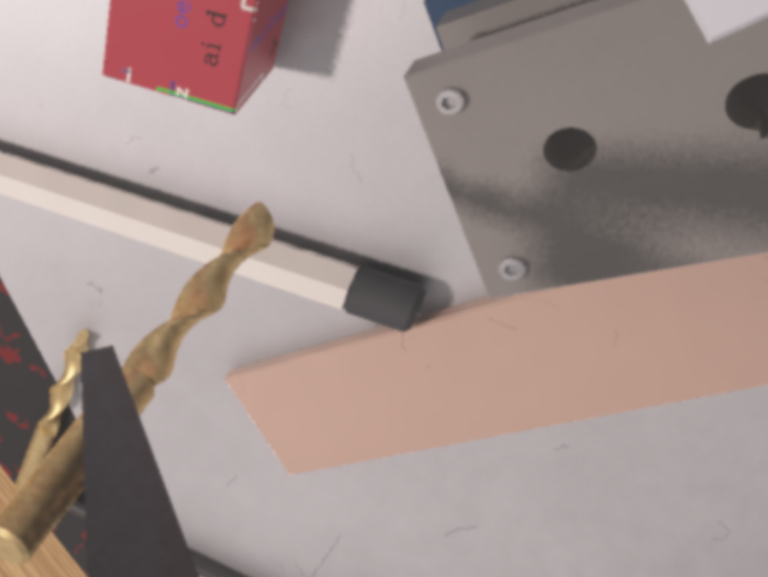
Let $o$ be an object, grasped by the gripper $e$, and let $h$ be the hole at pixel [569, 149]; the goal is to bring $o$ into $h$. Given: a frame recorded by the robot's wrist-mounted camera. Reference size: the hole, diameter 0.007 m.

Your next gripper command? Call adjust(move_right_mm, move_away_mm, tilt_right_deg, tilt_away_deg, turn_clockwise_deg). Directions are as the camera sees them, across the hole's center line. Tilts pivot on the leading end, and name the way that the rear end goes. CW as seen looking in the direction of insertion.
adjust(33.3, -17.7, 3, -5, 0)
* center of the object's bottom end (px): [264, 218]
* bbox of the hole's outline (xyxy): [543, 127, 596, 171]
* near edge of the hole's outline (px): [583, 129]
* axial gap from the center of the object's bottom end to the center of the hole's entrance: 21.9 mm
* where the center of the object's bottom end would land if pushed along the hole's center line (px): [312, 149]
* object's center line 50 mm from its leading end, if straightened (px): [121, 421]
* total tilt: 6°
